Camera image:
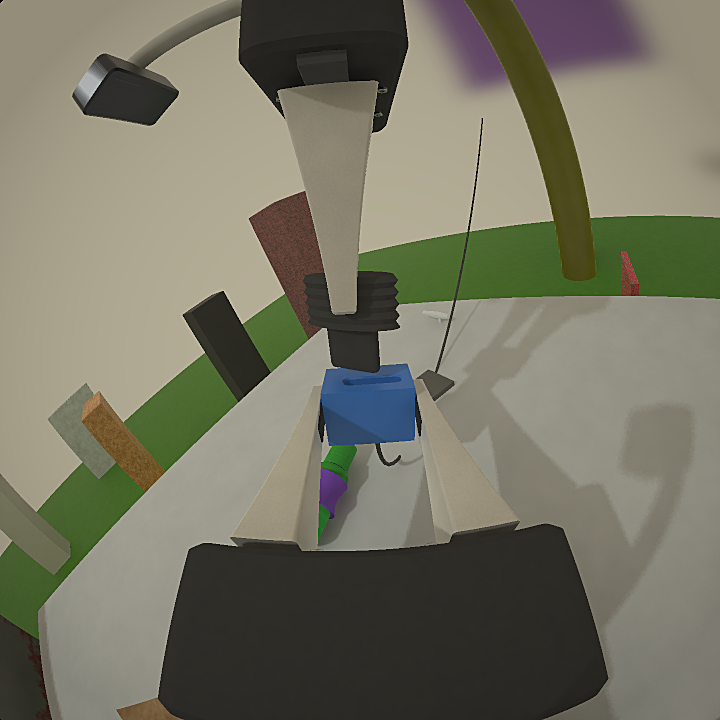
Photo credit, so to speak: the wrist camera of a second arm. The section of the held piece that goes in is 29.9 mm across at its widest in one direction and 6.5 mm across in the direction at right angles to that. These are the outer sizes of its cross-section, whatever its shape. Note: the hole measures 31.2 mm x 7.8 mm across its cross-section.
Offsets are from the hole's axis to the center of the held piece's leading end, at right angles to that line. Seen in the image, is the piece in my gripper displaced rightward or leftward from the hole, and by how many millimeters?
Leftward, 8.8 mm
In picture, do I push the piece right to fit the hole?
Yes
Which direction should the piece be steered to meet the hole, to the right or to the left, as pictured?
It should be steered to the right.
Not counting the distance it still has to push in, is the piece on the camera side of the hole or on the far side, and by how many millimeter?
On the far side, 6.6 mm.
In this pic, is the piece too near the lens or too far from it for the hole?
Too far
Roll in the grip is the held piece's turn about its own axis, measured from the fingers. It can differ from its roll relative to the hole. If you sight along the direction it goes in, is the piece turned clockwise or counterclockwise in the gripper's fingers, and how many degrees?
Clockwise, 28 degrees
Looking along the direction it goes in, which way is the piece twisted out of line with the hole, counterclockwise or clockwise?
It's twisted 28° clockwise out of line.
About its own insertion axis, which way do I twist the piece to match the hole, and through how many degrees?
Counterclockwise, through 28 degrees.
